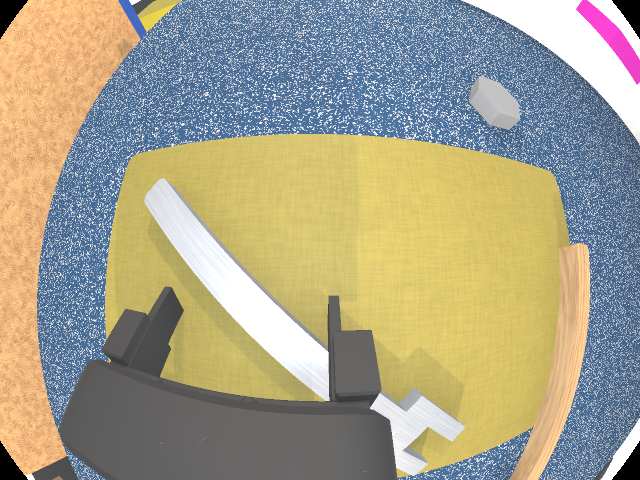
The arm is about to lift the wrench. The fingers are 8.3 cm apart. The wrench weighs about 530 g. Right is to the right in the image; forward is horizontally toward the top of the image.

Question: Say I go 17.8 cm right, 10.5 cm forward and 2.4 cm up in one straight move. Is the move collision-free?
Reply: No.
